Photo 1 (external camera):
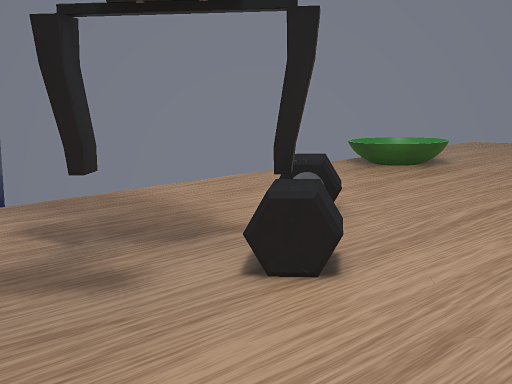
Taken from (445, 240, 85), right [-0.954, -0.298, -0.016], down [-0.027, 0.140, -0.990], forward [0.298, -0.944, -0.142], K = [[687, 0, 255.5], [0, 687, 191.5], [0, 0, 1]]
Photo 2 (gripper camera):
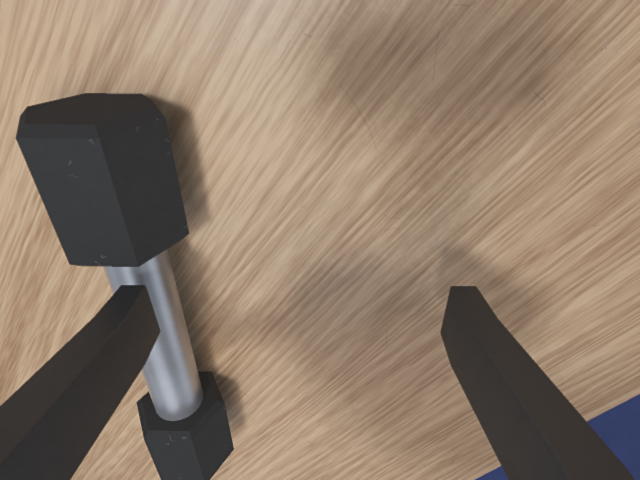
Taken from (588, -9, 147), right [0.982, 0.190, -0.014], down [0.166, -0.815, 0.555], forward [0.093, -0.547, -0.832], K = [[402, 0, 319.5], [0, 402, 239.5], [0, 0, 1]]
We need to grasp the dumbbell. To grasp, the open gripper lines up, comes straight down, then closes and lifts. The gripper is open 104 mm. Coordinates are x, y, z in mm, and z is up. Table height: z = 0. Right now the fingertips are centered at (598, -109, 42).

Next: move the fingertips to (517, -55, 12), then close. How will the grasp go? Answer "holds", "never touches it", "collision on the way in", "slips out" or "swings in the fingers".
swings in the fingers
